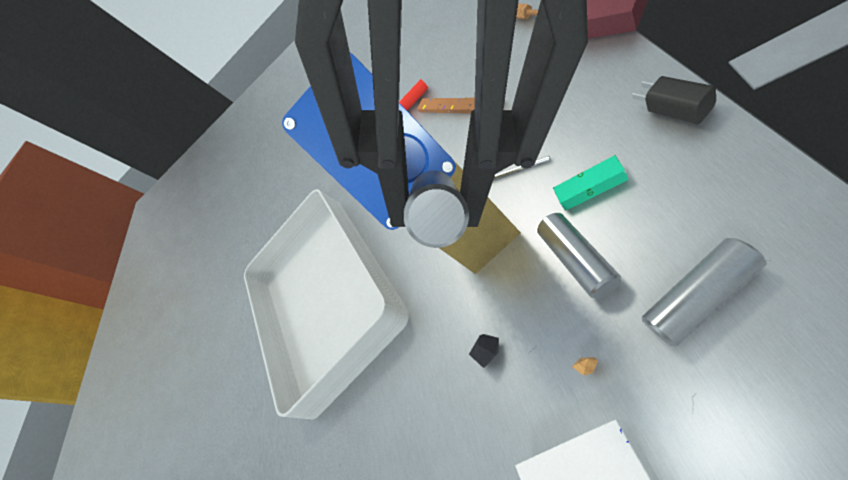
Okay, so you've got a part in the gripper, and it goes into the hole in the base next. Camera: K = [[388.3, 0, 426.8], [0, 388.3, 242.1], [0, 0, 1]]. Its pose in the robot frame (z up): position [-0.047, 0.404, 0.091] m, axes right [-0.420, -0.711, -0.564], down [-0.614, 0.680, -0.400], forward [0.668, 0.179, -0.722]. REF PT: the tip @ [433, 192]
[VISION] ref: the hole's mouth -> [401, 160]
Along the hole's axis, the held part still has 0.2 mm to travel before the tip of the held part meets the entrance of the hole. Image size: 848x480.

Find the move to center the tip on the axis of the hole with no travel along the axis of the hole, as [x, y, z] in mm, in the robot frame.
[15.7, 0.1, 21.0]

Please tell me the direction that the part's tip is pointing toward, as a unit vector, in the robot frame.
[0.80, 0.00, -0.60]

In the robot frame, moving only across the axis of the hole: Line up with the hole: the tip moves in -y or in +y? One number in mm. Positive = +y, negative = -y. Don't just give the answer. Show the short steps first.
Move right ≈ -18.5 mm, along [-0.42, -0.71, -0.56]
Move down in the image ≈ -18.6 mm, along [-0.42, 0.70, -0.57]
y: -18.5 × -0.71 + -18.6 × 0.7 = 0.1 mm
Final answer: 0.1

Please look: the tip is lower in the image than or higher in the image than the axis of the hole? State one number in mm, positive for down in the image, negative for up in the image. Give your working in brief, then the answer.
Tip at [433, 192], hole at [401, 160]
Gap along the axis ≈ 0.2 mm
Pushed straight in, it lands at [433, 192]
Its miss has a component of 31.9 px down in the image
Scale that way ≈ 1.72 px/mm
Offset = 31.9 / 1.72 = 18.5 mm
Final answer: 18.5
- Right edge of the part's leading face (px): [452, 192]
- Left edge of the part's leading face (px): [414, 192]
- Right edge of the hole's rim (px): [425, 160]
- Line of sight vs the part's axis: 7°
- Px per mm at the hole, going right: 1.7
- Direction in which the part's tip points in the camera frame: [0.00, -0.25, 0.97]
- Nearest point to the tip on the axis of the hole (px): [401, 160]
